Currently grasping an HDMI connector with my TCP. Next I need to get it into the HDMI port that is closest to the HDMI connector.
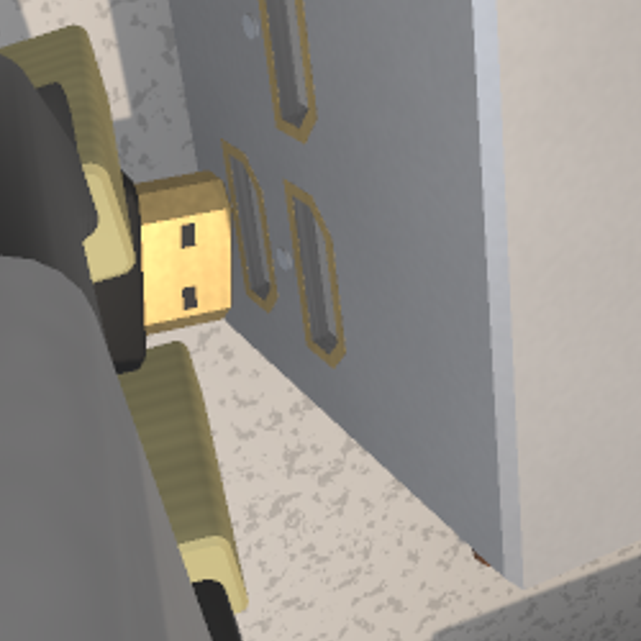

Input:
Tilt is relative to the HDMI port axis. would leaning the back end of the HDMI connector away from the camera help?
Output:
yes
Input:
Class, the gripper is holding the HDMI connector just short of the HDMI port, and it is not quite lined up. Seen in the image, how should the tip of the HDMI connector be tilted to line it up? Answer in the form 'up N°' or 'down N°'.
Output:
up 8.4°
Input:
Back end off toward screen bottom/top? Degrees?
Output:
Toward screen top, 8.4°
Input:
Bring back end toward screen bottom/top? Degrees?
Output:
Toward screen bottom, 8.4°
